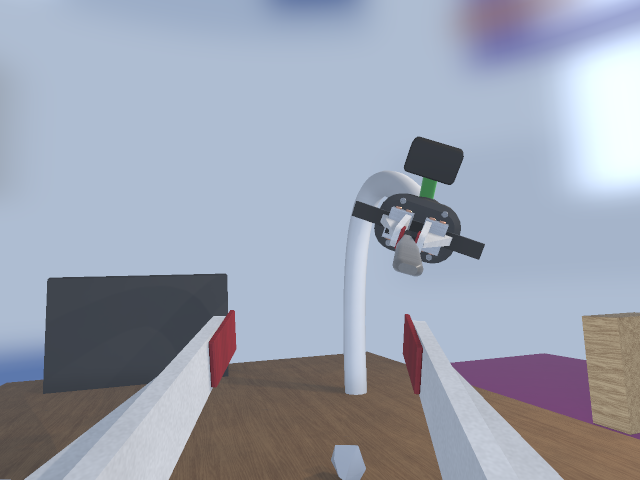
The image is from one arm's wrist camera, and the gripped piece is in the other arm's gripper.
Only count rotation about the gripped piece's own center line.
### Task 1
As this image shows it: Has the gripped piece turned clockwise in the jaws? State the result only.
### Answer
No

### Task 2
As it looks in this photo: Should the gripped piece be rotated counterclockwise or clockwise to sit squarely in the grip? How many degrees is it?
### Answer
4 deg clockwise
